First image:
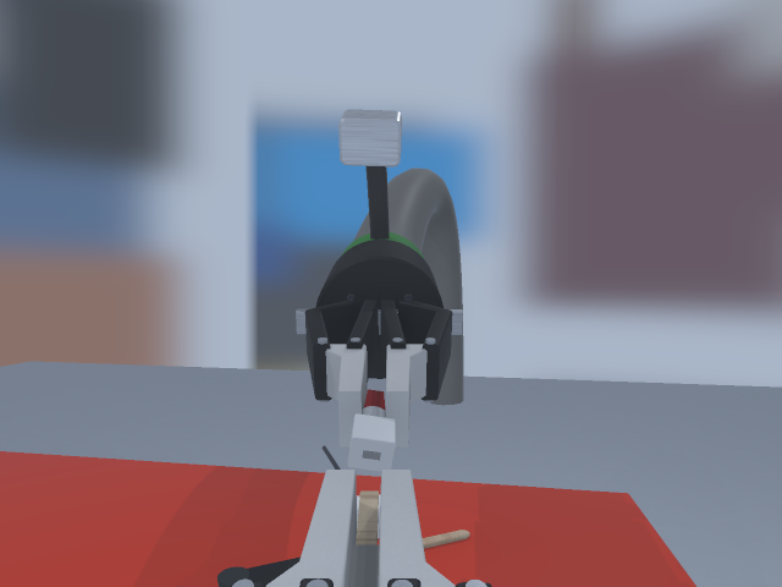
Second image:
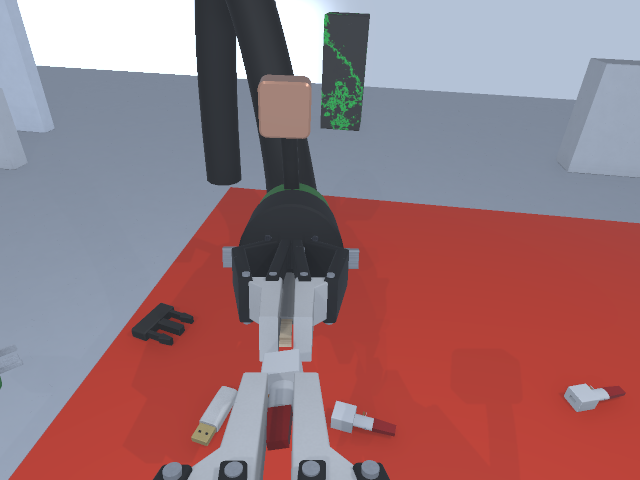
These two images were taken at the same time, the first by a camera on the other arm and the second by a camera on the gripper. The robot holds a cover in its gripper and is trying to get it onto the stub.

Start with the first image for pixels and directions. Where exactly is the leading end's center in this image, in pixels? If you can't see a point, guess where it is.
(371, 455)

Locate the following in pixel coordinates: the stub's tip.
(369, 494)

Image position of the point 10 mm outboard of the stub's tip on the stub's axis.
(370, 474)

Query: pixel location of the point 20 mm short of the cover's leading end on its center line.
(373, 424)

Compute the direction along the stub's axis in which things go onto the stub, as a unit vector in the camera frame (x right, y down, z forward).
[0.00, 0.27, -0.96]

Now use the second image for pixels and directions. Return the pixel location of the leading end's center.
(283, 363)

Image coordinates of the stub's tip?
(285, 344)

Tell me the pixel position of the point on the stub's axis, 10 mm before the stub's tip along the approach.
(284, 356)

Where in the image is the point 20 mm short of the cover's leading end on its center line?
(281, 394)

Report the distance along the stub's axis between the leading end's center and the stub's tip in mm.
18 mm

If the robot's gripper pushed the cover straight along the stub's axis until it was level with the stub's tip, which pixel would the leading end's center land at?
(285, 340)

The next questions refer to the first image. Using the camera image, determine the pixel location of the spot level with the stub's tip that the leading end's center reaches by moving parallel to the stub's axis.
(369, 489)

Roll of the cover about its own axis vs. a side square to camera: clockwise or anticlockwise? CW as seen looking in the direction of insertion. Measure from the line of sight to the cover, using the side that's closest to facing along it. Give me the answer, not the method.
anticlockwise

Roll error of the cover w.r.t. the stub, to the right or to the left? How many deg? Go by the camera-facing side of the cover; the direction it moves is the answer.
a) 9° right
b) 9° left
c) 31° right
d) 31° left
a

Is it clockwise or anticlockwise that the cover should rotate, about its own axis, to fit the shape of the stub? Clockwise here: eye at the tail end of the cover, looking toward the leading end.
clockwise

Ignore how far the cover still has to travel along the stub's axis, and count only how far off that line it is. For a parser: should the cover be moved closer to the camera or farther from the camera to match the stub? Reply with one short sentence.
It should be moved farther from the camera.

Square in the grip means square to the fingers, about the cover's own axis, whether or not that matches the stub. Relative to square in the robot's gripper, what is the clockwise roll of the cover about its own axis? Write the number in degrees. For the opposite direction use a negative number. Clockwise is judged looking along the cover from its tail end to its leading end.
-9
